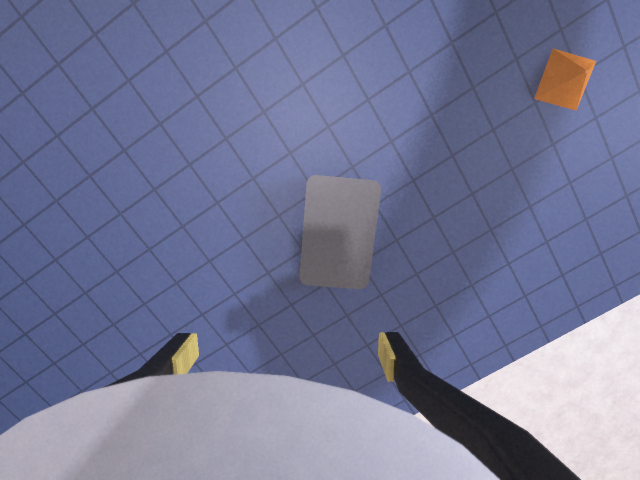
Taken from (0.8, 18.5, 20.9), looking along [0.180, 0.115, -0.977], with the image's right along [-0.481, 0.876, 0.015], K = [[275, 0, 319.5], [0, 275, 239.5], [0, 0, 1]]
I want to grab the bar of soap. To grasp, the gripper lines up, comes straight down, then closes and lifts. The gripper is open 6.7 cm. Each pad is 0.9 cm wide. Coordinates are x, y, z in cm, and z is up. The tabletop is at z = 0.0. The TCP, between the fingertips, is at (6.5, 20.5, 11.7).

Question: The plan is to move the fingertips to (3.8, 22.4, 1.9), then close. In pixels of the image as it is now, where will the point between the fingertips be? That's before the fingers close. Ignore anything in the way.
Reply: (343, 245)

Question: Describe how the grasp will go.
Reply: It's held firmly, and lifts cleanly.
